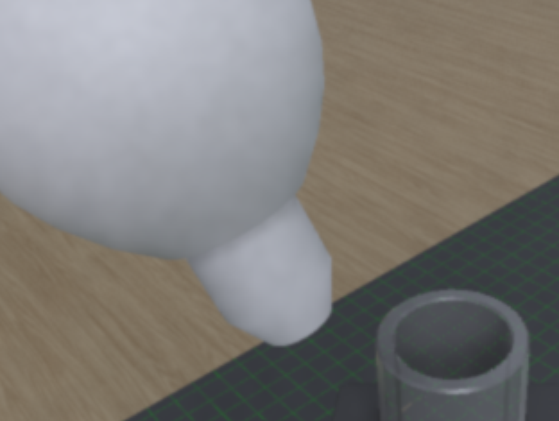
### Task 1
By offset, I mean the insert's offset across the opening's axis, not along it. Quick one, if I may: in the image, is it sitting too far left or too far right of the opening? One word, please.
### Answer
left
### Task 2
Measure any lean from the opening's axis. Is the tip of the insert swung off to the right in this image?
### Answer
Yes.
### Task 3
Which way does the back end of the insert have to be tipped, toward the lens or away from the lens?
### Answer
Toward the lens
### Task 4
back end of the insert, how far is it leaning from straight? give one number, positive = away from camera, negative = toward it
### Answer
+9°
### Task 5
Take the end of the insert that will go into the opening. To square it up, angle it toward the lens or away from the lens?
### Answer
Away from the lens
